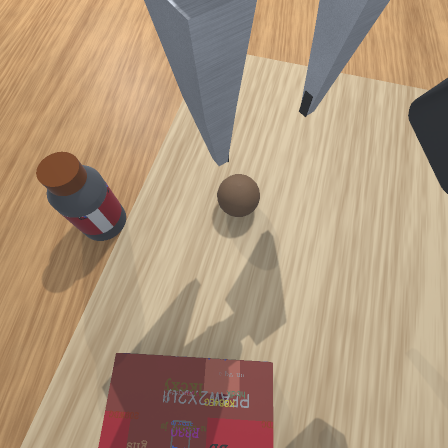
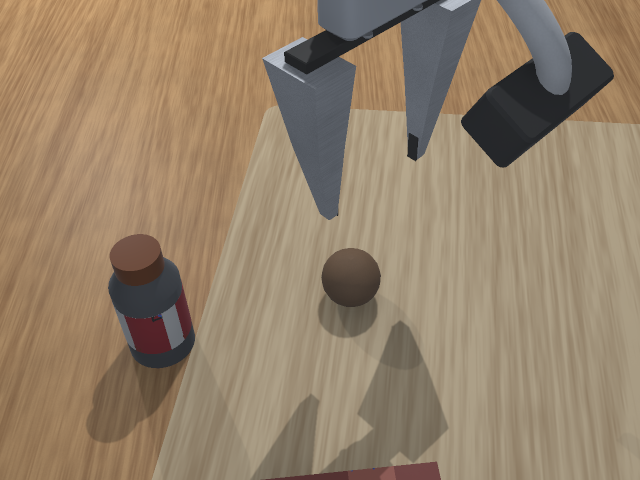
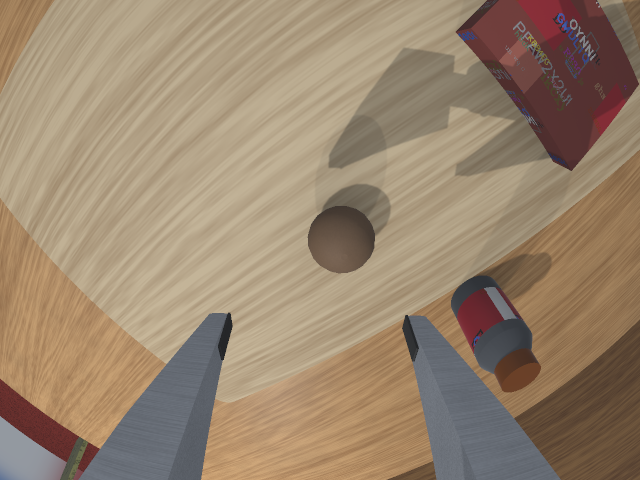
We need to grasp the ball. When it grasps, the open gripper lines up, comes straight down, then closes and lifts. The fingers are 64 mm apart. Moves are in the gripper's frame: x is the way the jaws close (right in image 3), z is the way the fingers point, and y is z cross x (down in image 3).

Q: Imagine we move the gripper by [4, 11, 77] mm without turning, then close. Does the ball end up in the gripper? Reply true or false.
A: true

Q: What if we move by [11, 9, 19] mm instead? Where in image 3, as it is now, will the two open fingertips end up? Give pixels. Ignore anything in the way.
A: [267, 306] and [414, 306]

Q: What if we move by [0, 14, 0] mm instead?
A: [236, 345] and [396, 347]

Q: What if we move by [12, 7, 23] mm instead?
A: [271, 296] and [414, 297]

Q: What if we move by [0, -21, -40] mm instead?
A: [189, 361] and [452, 363]
